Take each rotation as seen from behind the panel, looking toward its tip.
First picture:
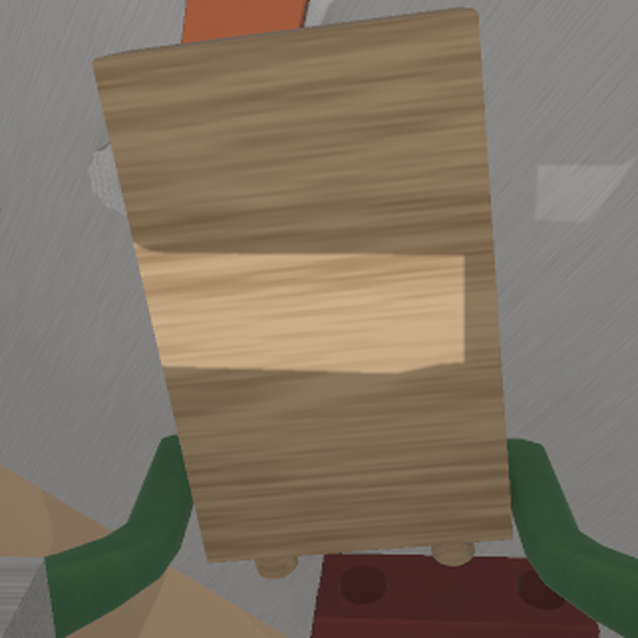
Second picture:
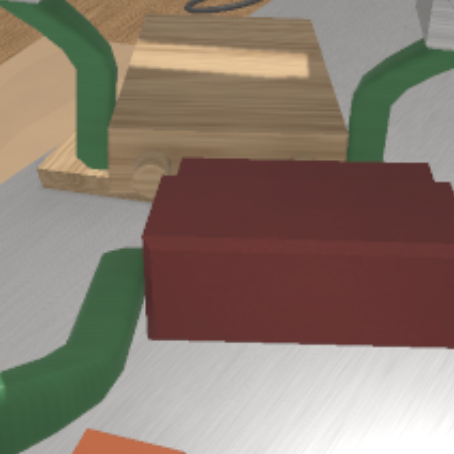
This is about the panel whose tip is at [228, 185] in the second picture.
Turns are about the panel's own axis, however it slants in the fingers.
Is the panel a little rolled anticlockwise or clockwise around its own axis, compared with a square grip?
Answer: Clockwise

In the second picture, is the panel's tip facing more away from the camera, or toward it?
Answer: Toward
